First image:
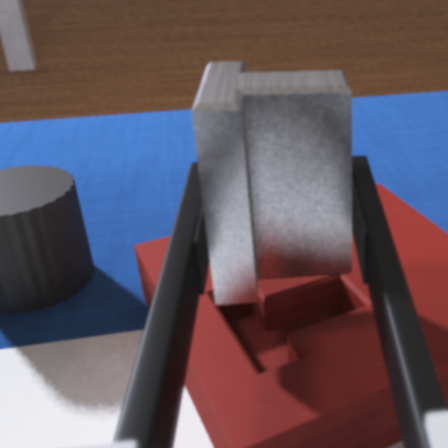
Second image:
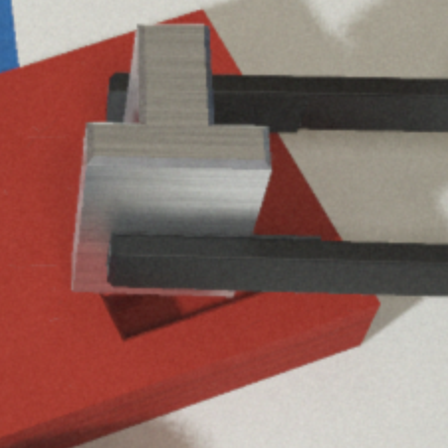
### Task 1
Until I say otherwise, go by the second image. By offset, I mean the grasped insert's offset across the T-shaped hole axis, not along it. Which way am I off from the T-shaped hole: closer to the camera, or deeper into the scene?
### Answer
Closer to the camera.
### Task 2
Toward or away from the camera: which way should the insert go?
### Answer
Away from the camera
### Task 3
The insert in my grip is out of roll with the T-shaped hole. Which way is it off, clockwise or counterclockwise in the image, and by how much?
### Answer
Clockwise, by 23°.
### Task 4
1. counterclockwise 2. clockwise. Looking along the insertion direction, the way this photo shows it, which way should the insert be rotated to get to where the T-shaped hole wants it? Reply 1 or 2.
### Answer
1
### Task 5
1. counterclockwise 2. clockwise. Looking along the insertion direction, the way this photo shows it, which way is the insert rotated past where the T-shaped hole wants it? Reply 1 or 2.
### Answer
2
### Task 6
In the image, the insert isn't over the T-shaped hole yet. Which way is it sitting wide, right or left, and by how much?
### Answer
Left, 3.7 mm
